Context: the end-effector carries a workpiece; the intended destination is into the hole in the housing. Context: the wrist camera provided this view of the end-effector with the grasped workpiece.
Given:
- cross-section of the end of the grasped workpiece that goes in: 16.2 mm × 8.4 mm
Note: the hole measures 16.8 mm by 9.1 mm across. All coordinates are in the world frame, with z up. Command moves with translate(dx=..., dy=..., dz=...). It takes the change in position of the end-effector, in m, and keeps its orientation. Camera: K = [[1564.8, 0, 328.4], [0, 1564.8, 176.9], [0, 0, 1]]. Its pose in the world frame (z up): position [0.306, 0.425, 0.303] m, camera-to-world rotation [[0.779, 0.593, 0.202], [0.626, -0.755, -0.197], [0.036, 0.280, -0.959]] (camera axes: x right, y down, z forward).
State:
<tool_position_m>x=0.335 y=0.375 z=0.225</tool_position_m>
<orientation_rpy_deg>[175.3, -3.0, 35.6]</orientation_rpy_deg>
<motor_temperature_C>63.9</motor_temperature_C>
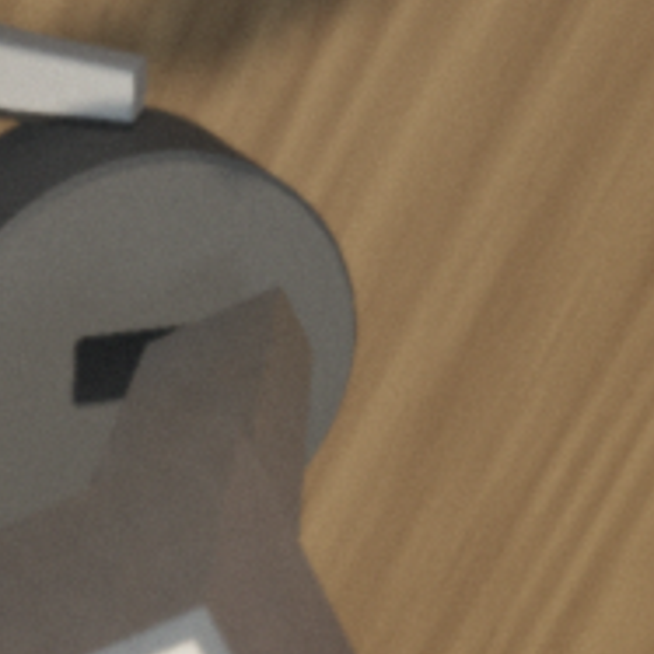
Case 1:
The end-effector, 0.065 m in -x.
translate(dx=-0.065, dy=0.000, dz=0.000)
